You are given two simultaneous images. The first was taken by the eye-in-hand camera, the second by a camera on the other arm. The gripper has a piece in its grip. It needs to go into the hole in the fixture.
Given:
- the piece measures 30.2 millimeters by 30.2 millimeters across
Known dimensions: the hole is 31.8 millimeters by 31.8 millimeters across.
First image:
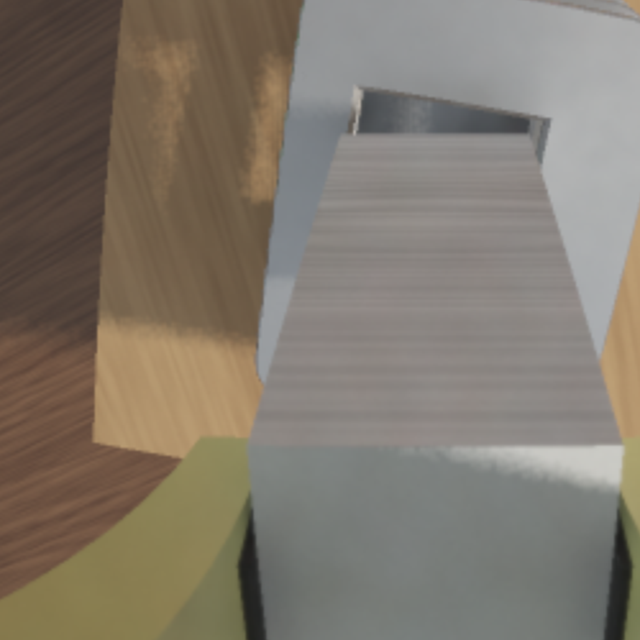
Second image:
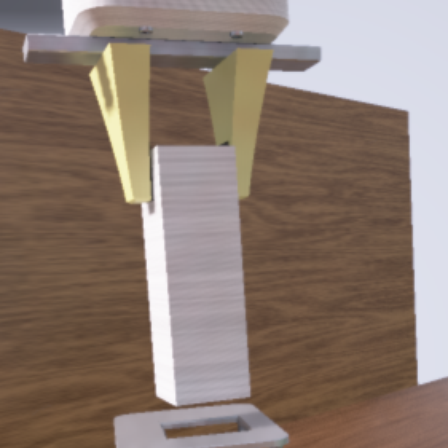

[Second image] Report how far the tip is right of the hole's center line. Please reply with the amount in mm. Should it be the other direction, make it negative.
0
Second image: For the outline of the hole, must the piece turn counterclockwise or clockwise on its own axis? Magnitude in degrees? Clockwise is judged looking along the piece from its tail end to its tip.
Clockwise, 10°
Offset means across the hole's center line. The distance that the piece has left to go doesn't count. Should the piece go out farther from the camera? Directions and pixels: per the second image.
No
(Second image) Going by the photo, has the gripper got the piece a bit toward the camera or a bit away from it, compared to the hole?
A bit away from the camera, 1 mm.
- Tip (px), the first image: (435, 223)
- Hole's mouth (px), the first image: (436, 194)
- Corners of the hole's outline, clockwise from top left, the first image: (359, 91), (544, 123), (508, 292), (332, 264)
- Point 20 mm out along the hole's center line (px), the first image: (436, 234)
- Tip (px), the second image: (202, 396)
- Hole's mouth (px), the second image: (204, 426)
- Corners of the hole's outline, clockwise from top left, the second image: (162, 423), (236, 415), (250, 430), (168, 438)
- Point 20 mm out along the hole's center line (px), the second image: (201, 377)
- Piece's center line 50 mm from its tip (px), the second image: (193, 271)
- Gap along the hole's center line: 12 mm
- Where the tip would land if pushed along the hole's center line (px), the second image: (204, 425)
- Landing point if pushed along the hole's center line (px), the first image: (435, 200)
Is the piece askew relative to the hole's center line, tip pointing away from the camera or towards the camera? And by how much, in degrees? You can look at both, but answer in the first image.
0°
